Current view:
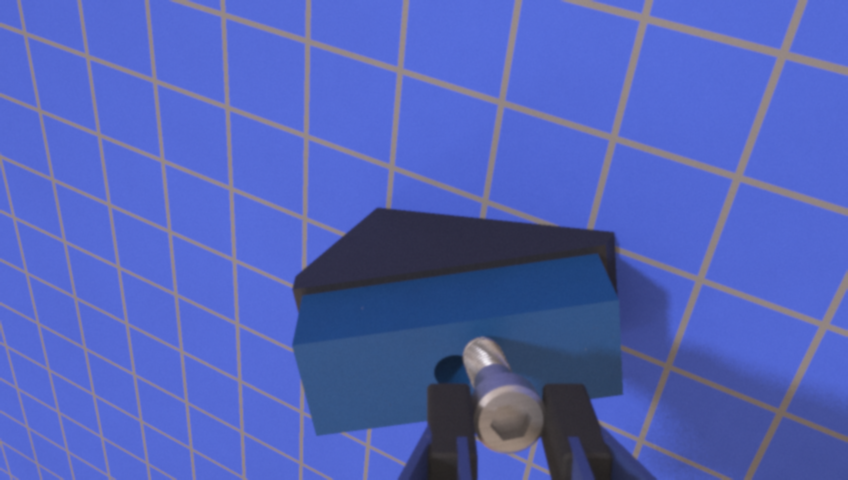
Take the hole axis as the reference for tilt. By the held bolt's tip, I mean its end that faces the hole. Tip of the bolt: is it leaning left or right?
Left.
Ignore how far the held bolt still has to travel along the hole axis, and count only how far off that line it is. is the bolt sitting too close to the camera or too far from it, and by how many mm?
too close to the camera, 5.7 mm
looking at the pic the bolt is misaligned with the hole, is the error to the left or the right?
to the right
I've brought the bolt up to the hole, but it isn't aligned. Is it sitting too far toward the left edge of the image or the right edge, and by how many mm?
The right edge, 6.0 mm
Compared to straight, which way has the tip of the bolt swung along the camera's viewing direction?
Away from the camera
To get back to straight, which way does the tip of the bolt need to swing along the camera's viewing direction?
Toward the camera
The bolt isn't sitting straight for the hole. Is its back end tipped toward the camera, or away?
Toward
